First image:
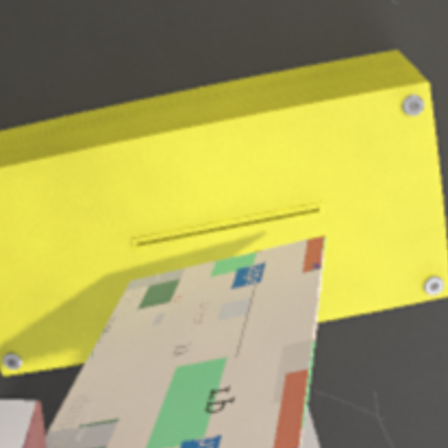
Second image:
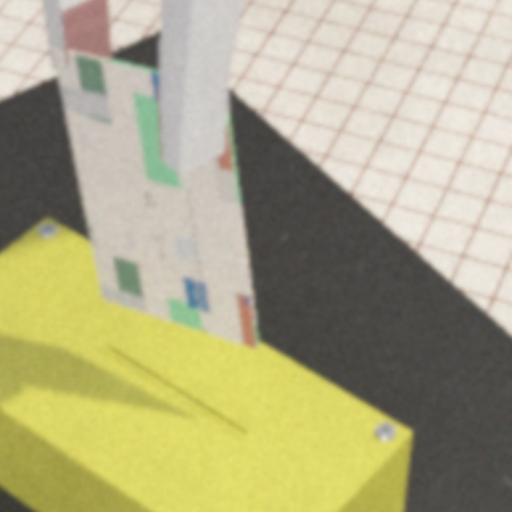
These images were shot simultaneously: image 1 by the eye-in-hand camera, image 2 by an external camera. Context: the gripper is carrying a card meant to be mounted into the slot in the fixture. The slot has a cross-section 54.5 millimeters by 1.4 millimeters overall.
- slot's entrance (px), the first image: (226, 227)
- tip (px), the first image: (225, 260)
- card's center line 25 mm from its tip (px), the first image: (208, 307)
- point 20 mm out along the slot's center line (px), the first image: (227, 258)
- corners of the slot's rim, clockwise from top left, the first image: (138, 242), (315, 208), (316, 212), (139, 246)
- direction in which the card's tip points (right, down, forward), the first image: [0.17, -0.39, 0.90]
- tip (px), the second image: (178, 323)
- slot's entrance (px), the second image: (175, 388)
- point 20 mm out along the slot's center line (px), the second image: (173, 343)
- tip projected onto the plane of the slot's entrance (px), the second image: (181, 382)
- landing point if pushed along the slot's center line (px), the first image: (224, 219)
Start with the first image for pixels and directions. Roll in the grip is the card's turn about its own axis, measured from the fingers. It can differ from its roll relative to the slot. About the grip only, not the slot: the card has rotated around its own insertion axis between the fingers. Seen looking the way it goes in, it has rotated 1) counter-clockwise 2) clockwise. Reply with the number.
1
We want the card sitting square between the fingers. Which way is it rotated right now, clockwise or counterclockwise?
Right now it's rotated counterclockwise, by 19.0°.
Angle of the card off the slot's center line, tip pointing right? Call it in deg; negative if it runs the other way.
9.5
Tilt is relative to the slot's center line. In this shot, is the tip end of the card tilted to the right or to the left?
It's tilted to the right.
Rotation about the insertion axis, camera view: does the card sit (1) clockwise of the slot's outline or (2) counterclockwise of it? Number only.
2
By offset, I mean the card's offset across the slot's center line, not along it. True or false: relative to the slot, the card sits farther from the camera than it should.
False
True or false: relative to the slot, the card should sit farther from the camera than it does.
True
